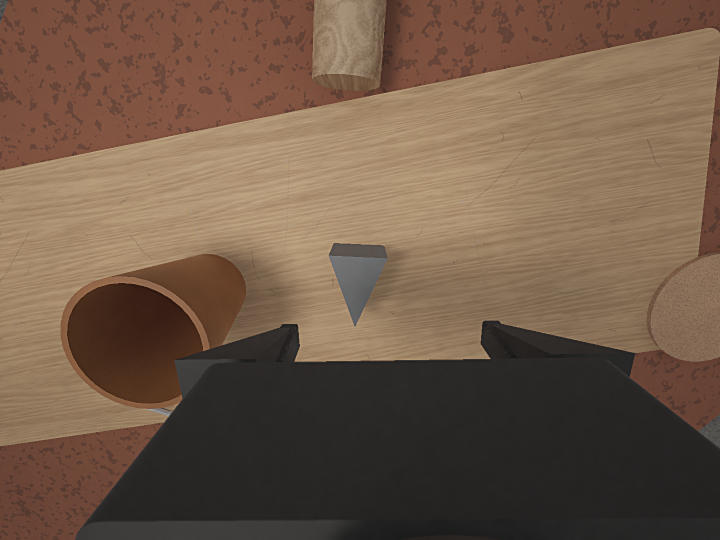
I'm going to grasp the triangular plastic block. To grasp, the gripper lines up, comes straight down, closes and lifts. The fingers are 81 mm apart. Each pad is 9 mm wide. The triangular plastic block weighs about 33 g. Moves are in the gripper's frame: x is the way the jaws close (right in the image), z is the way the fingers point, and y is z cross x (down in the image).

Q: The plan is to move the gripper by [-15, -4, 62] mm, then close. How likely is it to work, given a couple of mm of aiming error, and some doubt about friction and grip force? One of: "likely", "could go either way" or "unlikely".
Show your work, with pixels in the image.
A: Open fingertips: [293, 283] and [424, 281]
Their height above the table: 50 mm
Way in: clear.
Between the pads: nothing. They close 12 mm short of it.
Answer: unlikely

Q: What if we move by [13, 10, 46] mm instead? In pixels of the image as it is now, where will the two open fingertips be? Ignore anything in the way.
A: [337, 313] and [476, 311]

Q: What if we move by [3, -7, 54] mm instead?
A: [320, 282] and [457, 280]

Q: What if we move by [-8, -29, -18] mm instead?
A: [262, 288] and [482, 284]

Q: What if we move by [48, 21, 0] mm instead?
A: [406, 375] and [582, 373]

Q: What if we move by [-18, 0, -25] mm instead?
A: [239, 367] and [453, 364]

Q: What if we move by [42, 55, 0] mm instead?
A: [392, 434] and [559, 432]

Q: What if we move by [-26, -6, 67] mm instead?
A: [276, 278] and [404, 275]
